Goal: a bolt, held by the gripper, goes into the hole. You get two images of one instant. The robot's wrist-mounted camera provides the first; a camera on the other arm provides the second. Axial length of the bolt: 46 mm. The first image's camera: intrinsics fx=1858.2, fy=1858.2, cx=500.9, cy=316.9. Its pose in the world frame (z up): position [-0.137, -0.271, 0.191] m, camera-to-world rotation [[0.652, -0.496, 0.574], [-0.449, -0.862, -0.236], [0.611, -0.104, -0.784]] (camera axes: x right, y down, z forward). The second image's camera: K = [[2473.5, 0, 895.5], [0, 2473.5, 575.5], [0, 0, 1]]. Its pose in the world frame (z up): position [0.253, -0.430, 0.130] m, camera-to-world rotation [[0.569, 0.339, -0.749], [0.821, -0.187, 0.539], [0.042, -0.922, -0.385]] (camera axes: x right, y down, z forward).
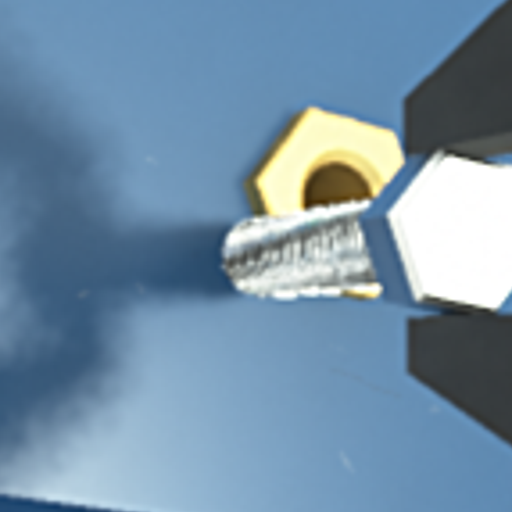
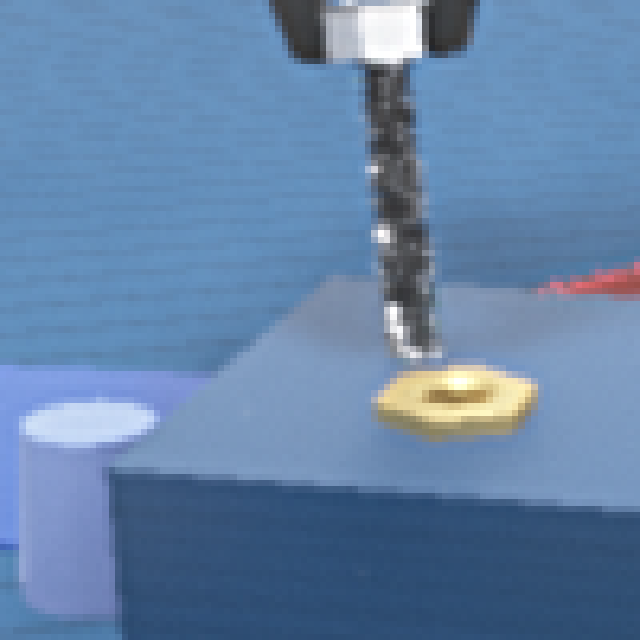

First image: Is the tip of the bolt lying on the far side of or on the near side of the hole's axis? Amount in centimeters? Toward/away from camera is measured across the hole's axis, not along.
1.28 cm to the near side
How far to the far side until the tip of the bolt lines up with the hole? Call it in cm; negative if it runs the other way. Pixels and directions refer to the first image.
+1.28
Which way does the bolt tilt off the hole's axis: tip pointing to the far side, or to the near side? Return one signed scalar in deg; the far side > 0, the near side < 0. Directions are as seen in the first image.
+10
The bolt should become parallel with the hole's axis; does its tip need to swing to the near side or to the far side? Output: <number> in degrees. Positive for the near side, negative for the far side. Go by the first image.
+10
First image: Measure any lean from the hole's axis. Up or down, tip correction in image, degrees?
Down 3°
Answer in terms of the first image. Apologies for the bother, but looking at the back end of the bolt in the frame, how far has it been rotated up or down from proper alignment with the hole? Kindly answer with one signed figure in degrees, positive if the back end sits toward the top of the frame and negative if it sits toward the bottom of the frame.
-3°
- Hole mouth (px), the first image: [345, 202]
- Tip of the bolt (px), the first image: [257, 258]
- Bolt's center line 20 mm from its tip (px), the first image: [337, 248]
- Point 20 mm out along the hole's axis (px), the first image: [456, 171]
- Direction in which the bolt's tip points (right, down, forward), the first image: [-0.49, 0.02, 0.87]
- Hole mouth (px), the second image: [456, 390]
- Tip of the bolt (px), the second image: [415, 356]
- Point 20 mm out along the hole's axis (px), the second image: [452, 240]
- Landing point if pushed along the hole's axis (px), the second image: [415, 362]
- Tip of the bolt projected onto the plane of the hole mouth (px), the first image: [253, 259]
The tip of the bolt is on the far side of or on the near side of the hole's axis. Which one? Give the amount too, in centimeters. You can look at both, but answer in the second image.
1.22 cm to the far side
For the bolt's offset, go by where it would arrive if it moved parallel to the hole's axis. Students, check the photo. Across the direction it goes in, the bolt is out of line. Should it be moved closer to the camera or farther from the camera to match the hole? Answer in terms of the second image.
Closer
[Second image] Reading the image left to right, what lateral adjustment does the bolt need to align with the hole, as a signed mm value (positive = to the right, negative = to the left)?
+5.2 mm
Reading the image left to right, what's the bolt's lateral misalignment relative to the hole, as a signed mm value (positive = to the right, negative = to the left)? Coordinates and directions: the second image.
-5.2 mm
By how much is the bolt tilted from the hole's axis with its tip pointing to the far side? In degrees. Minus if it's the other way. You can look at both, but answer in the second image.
-9
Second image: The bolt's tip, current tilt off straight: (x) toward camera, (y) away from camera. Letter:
x
